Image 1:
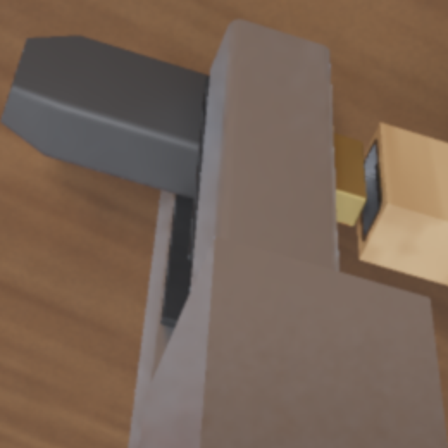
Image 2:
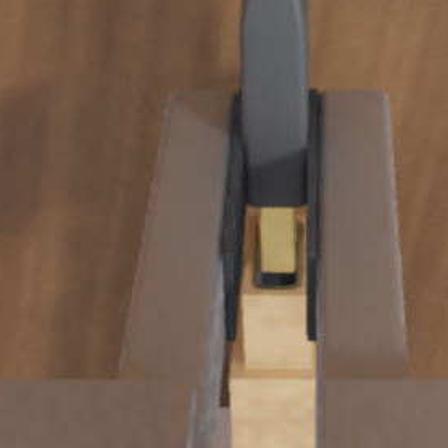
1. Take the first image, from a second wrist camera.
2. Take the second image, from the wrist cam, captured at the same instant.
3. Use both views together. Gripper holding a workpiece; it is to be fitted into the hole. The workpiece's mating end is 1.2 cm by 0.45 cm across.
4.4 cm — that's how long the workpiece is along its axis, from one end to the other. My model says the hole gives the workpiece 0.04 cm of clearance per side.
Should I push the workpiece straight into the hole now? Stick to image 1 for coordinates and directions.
Yes. It's lined up and straight, so guide it straight in.
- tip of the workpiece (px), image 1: (359, 183)
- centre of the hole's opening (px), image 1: (370, 188)
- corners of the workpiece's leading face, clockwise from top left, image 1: (363, 140), (367, 200), (354, 227), (350, 167)
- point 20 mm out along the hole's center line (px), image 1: (217, 143)
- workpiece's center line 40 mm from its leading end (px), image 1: (47, 89)
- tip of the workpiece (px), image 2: (279, 243)
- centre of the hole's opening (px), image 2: (278, 253)
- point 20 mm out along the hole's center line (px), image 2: (276, 132)
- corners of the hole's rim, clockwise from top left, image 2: (261, 223), (298, 223), (297, 285), (257, 285)
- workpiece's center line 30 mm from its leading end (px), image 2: (276, 55)
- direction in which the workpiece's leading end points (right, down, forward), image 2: [0.00, 0.88, 0.47]
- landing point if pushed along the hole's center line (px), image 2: (279, 252)
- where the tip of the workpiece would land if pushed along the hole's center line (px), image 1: (370, 186)
